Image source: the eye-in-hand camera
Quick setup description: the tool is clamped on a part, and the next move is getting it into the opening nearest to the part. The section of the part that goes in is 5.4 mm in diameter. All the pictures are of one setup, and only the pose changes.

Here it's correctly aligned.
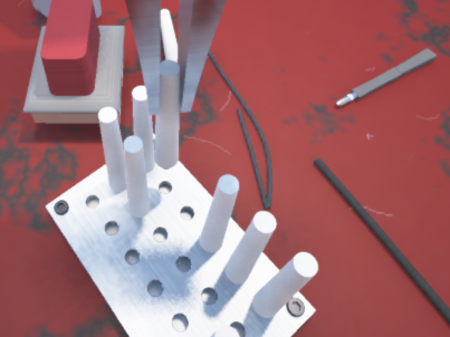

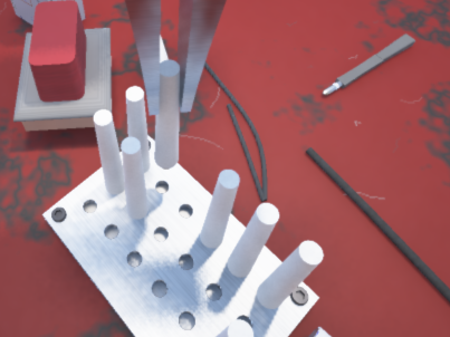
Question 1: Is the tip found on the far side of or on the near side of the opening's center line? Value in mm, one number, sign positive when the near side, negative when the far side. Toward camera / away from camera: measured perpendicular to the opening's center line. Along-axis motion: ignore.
0.1

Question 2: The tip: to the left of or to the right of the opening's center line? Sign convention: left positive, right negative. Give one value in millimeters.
-1.5

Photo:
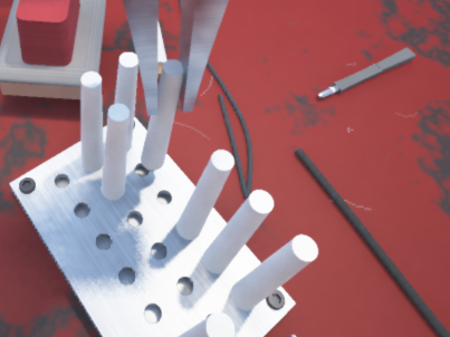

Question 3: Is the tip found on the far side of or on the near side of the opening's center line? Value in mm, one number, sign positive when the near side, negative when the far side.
0.5

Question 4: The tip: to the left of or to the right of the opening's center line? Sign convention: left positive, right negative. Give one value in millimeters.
-3.5

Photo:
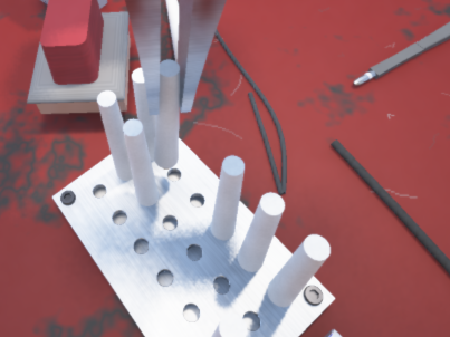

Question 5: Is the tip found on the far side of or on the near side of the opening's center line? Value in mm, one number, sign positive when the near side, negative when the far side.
1.7

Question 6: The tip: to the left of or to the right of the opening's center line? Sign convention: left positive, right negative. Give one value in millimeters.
3.1
